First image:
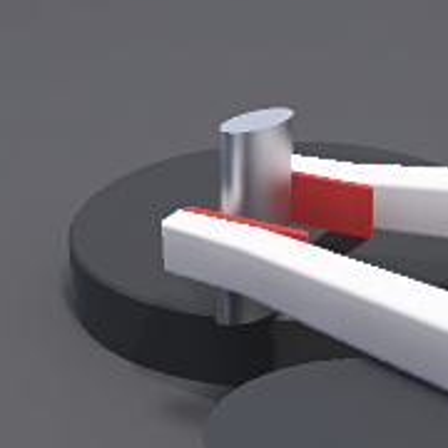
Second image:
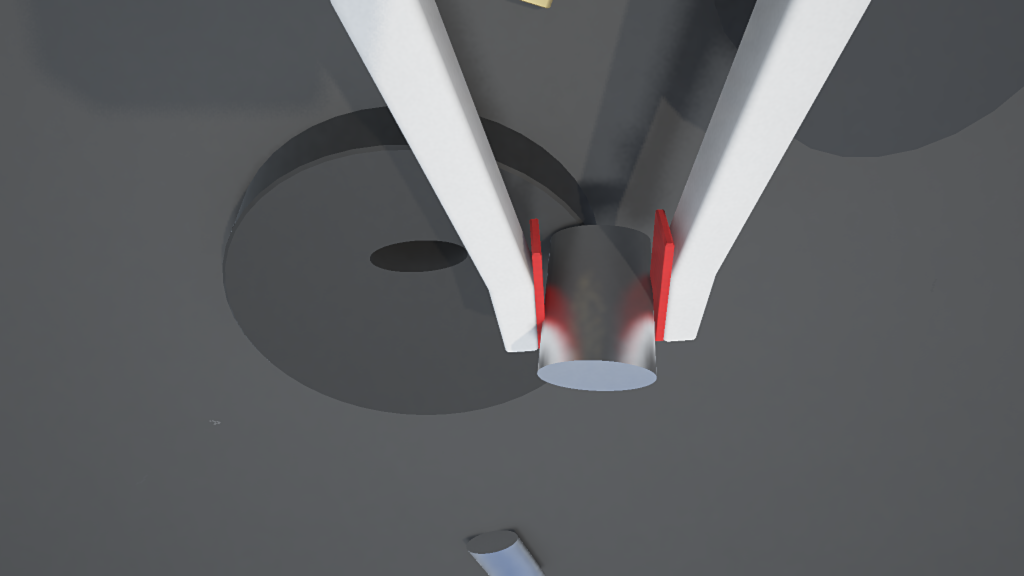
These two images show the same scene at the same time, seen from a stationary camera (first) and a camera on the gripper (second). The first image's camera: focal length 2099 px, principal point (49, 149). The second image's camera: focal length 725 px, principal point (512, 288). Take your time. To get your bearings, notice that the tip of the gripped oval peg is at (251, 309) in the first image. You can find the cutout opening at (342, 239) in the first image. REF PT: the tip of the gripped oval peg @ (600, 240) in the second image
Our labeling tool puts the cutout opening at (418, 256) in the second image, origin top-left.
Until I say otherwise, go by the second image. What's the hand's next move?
Swing the gripped oval peg's back end 7.7 degrees to the right, pivoting on its tip. Shift the gripped oval peg 42.3 mm to the left and 5.1 mm away from the viewer. Then push it straight in.
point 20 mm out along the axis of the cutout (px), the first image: (340, 153)
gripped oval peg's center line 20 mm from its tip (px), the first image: (254, 213)
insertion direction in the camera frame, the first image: [0.07, 0.93, 0.37]
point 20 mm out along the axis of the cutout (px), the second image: (413, 318)
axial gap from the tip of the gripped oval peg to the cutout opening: 2.6 mm
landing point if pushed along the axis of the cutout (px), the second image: (598, 233)
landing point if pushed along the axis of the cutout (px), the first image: (252, 320)
